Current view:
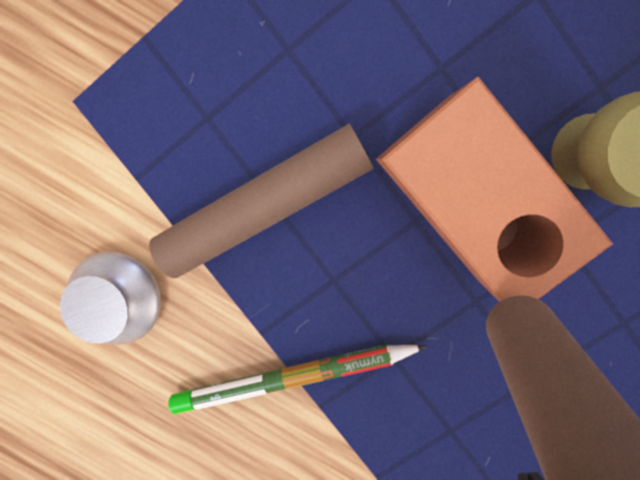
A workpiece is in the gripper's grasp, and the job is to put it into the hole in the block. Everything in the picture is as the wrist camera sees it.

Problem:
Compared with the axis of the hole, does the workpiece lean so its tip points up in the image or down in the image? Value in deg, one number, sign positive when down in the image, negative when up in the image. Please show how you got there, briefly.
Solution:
Tip at (520, 326)
50 mm back along its center line: (577, 423)
If it were straight, that would be at (605, 412)
The difference has a component of 13.5 px down in the image
At about 4.22 px/mm, that's 13.5 / 4.22 = 3.2 mm
Its back end leans asin(3.2 / 50) = 4° that way, so its tip points up in the image
Answer: -4
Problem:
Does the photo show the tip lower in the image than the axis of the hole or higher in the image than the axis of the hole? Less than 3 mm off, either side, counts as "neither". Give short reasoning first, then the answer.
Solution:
Tip at (520, 326), hole at (530, 246)
Gap along the axis ≈ 9.8 mm
Pushed straight in, it lands at (510, 315)
Its miss has a component of 70.1 px down in the image
Scale that way ≈ 2.8 px/mm
Offset = 70.1 / 2.8 = 25.0 mm
Answer: Lower
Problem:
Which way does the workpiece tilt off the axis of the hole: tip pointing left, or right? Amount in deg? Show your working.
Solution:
Tip at (520, 326)
50 mm back along its center line: (577, 423)
If it were straight, that would be at (605, 412)
The difference has a component of 25.1 px left
At about 4.77 px/mm, that's 25.1 / 4.77 = 5.3 mm
Its back end leans asin(5.3 / 50) = 6° that way, so its tip points right
Answer: 6 degrees right
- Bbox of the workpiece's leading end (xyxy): [486, 295, 555, 356]
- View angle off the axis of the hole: 24 degrees
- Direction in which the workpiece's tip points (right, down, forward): [0.18, -0.22, 0.96]
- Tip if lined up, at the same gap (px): (542, 252)
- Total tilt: 7 degrees
